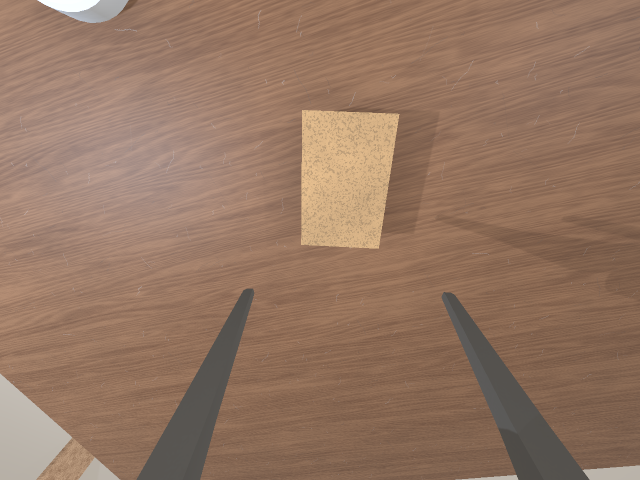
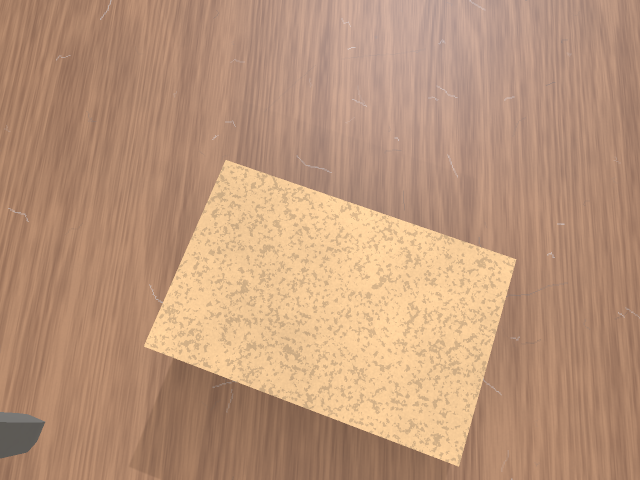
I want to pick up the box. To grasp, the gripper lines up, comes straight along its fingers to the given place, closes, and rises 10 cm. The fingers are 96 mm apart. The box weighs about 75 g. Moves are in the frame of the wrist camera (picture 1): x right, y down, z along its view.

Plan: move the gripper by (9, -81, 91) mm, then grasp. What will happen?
It's held firmly, and lifts cleanly.

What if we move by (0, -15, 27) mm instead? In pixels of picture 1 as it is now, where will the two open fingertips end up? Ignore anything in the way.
(266, 258) and (419, 260)

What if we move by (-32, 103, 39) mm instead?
(224, 427) and (364, 433)

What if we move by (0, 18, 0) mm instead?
(253, 326) and (442, 330)

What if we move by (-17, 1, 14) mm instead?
(230, 287) and (398, 290)
